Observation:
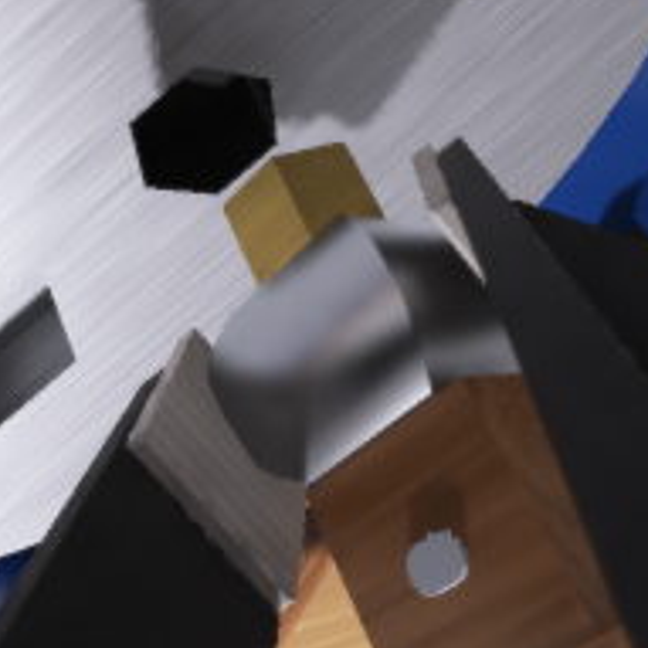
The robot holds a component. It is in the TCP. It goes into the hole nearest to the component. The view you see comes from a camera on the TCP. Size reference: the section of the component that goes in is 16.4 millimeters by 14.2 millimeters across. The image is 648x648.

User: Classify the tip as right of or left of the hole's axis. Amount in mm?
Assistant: Right, 4.9 mm
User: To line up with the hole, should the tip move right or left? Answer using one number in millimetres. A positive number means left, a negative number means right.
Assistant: 4.9
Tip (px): x=292, y=187
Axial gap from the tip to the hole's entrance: 11.1 mm
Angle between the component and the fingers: 54°
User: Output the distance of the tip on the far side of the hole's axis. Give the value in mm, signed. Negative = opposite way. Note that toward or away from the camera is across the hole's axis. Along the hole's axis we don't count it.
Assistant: 2.8
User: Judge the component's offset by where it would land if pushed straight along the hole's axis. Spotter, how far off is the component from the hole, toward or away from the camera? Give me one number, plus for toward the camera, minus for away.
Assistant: -2.8 mm
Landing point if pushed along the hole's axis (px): x=254, y=127
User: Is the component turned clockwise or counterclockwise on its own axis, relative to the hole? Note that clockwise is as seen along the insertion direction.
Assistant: Counterclockwise
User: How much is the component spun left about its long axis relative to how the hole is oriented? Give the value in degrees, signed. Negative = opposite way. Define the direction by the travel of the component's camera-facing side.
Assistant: 19
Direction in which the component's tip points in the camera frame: [-0.42, -0.80, 0.42]
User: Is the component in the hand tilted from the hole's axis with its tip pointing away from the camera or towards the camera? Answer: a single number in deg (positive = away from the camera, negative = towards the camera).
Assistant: -16
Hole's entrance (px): x=206, y=134
